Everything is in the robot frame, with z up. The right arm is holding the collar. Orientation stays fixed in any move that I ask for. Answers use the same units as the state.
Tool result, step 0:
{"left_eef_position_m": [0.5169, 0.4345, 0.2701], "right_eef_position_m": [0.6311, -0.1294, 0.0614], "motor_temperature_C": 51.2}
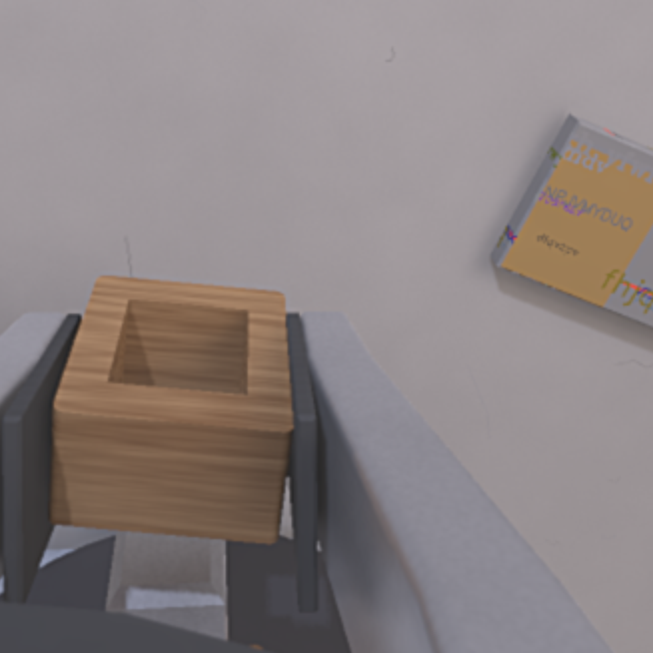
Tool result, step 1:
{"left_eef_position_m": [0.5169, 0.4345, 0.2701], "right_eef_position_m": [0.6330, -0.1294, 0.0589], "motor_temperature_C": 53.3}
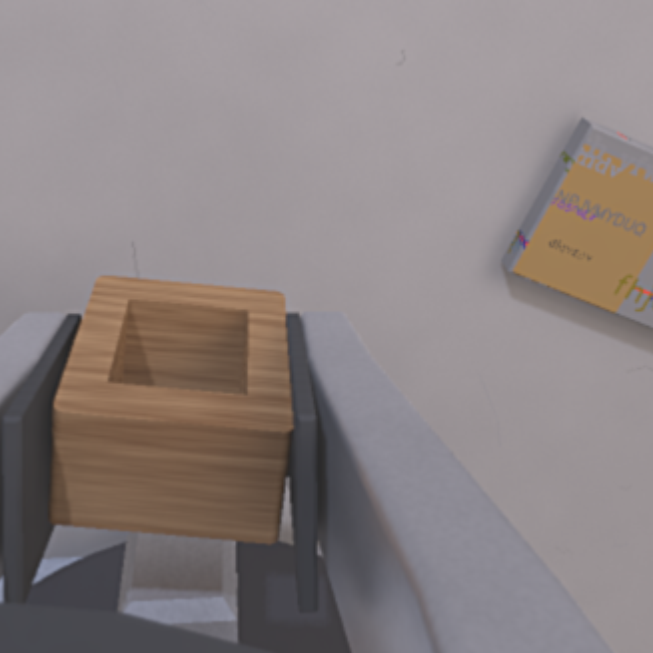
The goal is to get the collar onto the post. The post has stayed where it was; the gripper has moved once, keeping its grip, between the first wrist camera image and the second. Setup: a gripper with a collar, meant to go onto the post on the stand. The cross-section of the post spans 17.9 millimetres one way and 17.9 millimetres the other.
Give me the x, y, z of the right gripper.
[0.6330, -0.1294, 0.0589]
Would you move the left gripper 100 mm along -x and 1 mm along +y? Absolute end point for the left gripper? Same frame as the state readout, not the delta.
[0.4169, 0.4355, 0.2701]
